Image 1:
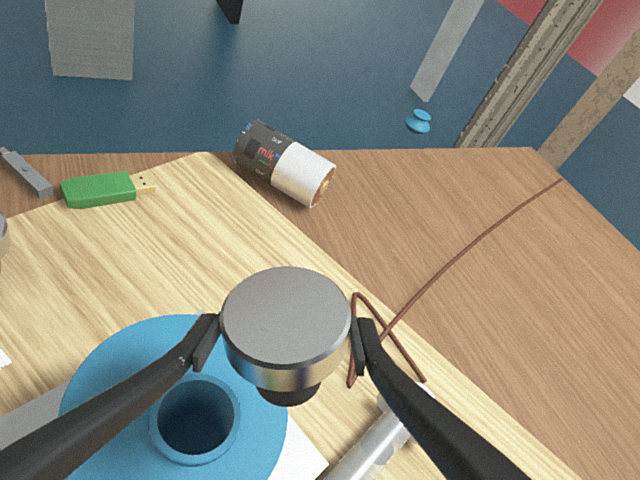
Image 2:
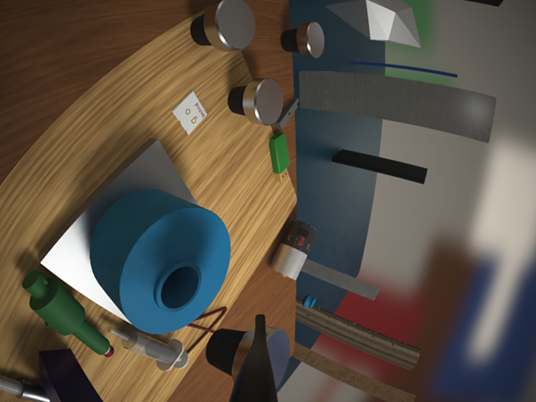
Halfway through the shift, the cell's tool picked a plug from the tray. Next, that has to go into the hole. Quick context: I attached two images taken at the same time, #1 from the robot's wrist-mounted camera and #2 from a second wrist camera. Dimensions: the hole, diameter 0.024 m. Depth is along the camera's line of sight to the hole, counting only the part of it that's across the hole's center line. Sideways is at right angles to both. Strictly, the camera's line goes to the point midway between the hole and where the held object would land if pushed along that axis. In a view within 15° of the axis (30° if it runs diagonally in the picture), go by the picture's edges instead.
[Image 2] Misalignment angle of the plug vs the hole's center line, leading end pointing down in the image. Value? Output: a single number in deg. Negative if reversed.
15
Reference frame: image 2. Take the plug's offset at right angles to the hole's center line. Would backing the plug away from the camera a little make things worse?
Yes
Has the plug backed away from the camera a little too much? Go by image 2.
Yes
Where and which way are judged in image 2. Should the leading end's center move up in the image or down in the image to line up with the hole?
Up
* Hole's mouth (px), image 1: (196, 415)
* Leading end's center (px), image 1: (288, 375)
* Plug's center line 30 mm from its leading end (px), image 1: (285, 311)
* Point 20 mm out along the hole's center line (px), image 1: (205, 388)
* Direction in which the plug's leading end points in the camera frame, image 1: [-0.03, 0.74, 0.67]
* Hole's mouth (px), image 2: (180, 288)
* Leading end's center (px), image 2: (219, 347)
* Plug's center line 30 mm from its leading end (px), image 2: (273, 363)
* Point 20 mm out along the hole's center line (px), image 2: (208, 308)
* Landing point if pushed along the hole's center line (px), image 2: (184, 320)
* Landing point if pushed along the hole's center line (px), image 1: (267, 410)
